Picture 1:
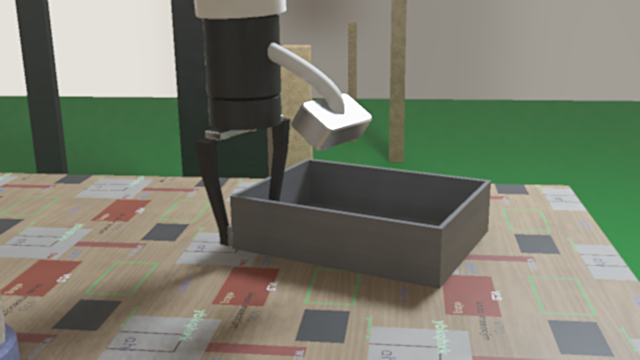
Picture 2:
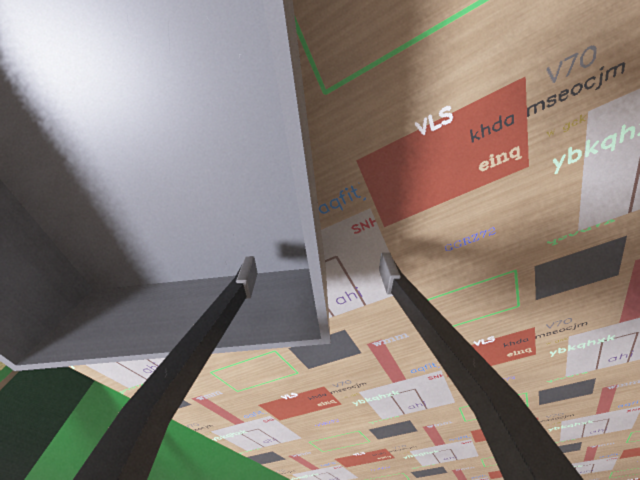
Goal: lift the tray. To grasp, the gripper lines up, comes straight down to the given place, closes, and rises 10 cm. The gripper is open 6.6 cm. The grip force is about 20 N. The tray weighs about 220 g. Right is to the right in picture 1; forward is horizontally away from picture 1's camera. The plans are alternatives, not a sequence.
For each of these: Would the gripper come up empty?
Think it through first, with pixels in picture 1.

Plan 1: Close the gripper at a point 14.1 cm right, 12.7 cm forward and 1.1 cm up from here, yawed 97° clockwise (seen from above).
Open fingertips: (362, 177) and (411, 187)
Their height above the table: 2.9 cm
Way in: clear.
Between the pads: nothing. They close 1.6 cm to the side of it.
Answer: Yes.

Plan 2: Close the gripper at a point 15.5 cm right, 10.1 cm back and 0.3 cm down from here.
Open fingertips: (411, 293) and (445, 264)
Their height above the table: 1.5 cm
Way in: a finger hits the tray at (446, 219).
Answer: Yes.

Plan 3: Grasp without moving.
Open fingertips: (228, 243) and (271, 222)
Their height above the table: 1.8 cm
Way in: clear.
The fingers overlap it by 3.5 cm from their tips.
Width at the pads: 0.4 cm
Once gripped, the pads press on it head-on.
Weight: about 220 g
Center of mass: (363, 223), 11.4 cm horizontally from the middle of where it's gripped
The pads can hold that.
Answer: No.
